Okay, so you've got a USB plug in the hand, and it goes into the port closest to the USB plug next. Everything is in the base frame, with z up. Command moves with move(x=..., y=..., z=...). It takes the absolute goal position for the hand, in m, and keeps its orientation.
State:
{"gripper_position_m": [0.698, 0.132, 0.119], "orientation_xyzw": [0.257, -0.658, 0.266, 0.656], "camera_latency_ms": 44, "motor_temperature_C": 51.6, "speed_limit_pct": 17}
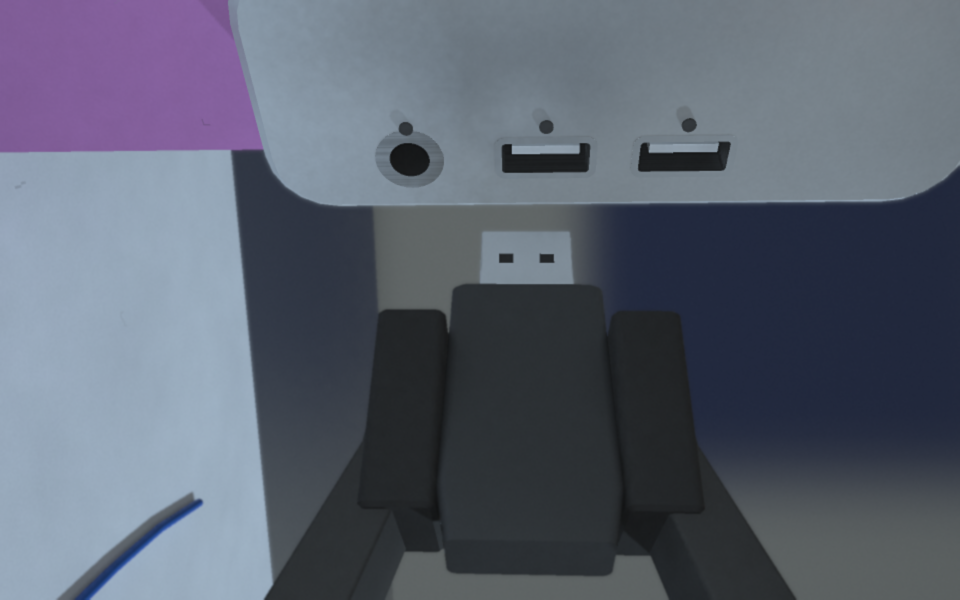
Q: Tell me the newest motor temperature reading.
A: 51.6 C
